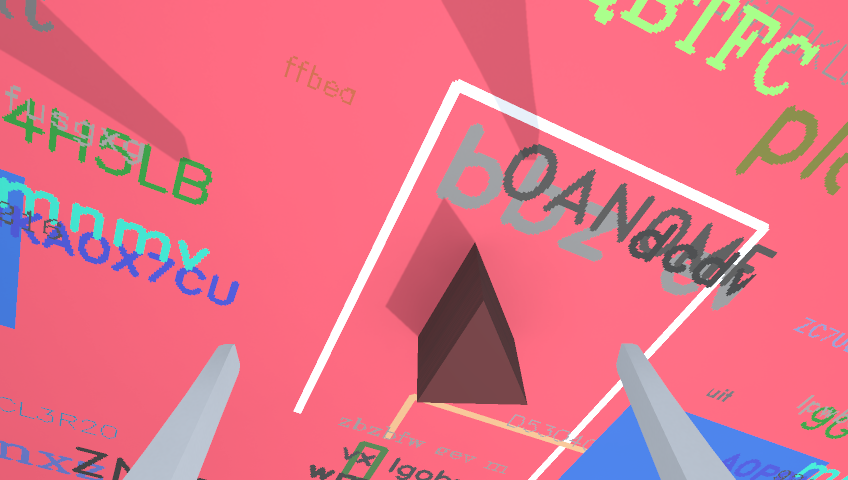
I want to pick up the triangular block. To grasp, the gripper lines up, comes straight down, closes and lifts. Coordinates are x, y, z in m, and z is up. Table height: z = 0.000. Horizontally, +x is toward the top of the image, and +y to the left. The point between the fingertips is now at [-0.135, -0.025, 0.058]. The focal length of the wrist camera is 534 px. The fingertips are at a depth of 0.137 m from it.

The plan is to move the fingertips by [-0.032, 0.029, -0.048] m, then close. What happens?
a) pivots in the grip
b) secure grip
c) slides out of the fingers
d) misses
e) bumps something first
e

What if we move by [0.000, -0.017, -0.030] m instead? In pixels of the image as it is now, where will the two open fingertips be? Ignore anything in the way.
[322, 284] and [644, 284]

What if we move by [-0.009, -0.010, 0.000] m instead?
[279, 379] and [648, 379]
